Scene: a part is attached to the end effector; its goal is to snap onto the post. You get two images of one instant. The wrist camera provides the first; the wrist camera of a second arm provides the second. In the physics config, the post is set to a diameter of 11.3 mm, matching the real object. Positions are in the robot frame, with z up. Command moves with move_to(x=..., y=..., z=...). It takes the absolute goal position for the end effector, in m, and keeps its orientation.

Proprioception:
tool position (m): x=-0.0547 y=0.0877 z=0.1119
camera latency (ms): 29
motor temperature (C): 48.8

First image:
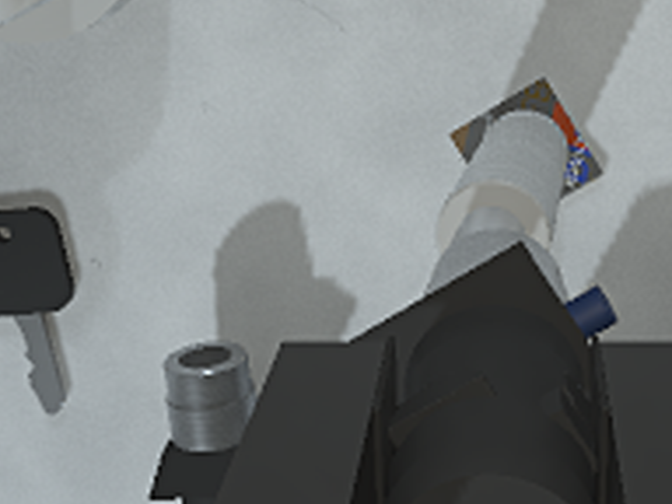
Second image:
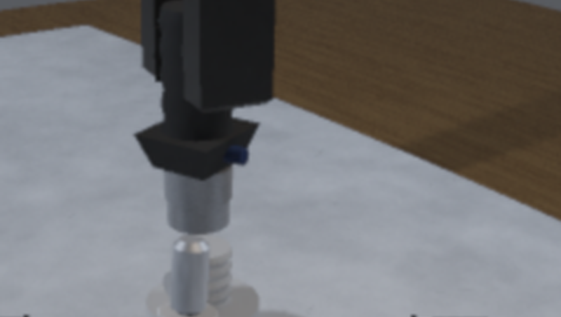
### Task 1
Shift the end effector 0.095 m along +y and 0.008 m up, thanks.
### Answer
move_to(x=-0.0547, y=0.1827, z=0.1199)
